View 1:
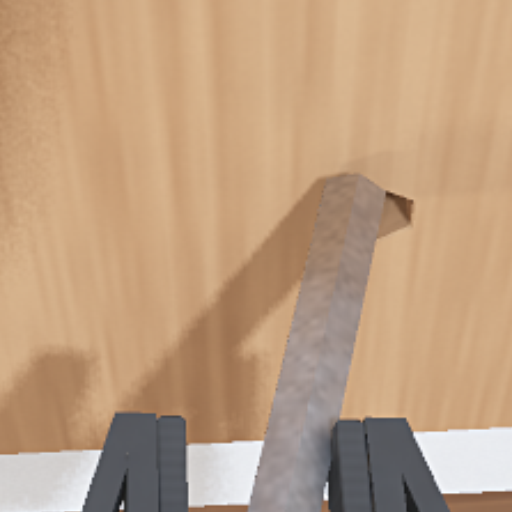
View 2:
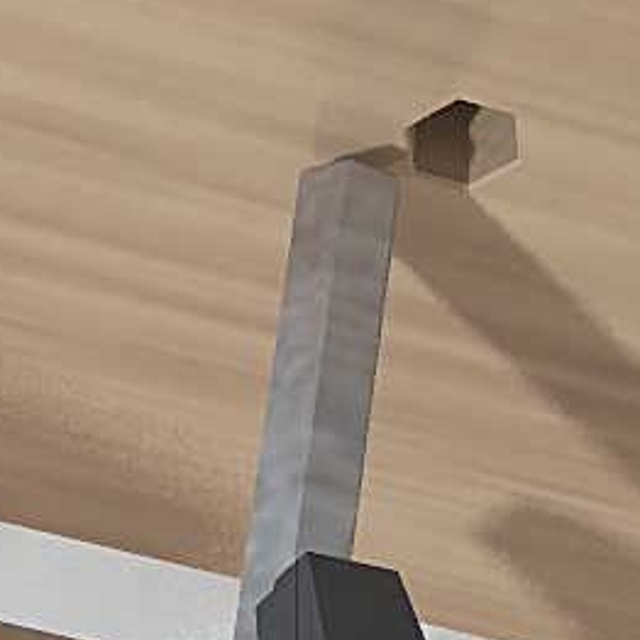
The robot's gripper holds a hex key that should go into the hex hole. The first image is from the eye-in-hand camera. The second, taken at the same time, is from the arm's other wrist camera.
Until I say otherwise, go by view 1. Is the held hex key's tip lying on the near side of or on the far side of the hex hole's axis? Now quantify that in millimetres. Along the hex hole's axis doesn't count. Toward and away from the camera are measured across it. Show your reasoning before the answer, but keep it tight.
View 1: tip at (353, 193), hex hole at (380, 217)
View 2: tip at (350, 183), hex hole at (463, 146)
Let g be the gap along the axis, d the offset away from view 1's camera, and s the offset to the right in view 1
s ≈ -2.2 mm
In view 1 it looks -2.6 mm out along the axis: 0.74 g + 0.67 d + 0.01 s = -2.6
In view 2 it looks -6.5 mm across the axis (right is positive): 0.96 d + 0.27 s = -6.5
Solving: g = 2.1 mm, d = -6.2 mm
Answer: 6.2 mm to the near side
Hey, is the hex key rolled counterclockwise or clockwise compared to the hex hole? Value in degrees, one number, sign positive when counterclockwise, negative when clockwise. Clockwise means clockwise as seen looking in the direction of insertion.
-8
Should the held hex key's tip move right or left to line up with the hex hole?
right
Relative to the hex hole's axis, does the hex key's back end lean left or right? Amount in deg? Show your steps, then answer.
Tip at (353, 193)
30 mm back along its center line: (295, 457)
If it were straight, that would be at (391, 461)
The difference has a component of 94.7 px left
At about 12.33 px/mm, that's 94.7 / 12.33 = 7.7 mm
Its back end leans asin(7.7 / 30) = 15° that way, so its tip points right
Answer: 15° left
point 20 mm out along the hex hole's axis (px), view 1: (406, 381)
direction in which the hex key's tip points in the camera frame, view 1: [0.26, -0.82, 0.51]
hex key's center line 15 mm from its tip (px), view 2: (317, 419)
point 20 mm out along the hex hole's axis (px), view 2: (461, 422)
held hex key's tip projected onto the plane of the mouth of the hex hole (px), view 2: (351, 157)
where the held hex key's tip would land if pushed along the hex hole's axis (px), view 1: (351, 178)
